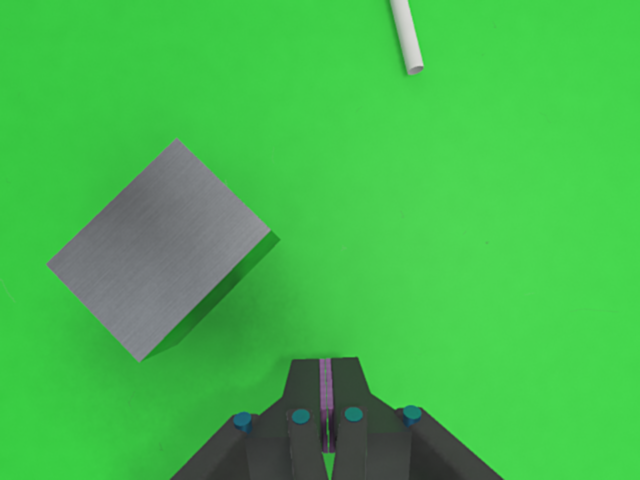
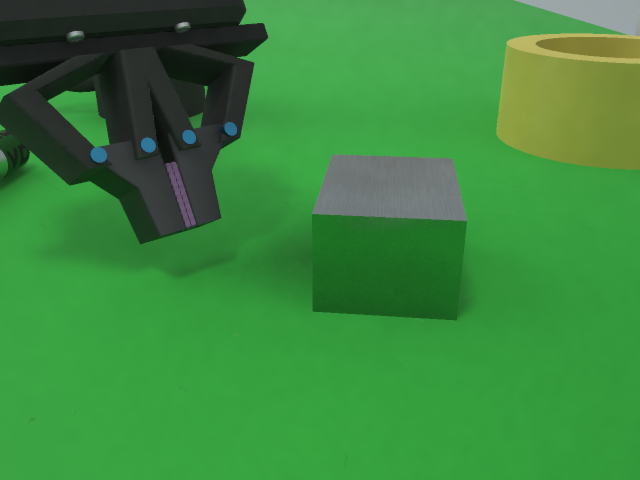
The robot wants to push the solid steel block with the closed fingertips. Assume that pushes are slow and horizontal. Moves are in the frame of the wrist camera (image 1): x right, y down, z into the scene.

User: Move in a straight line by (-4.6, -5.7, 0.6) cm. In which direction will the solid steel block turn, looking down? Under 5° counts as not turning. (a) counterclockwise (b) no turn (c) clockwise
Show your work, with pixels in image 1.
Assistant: The push goes from (325, 379) to (192, 209).
In image 1, it goes mostly up.
The center of mass is at (177, 250).
The push's line passes right of the center of mass.
Pushing up, right of the center of mass, turns it counterclockwise.
Answer: a
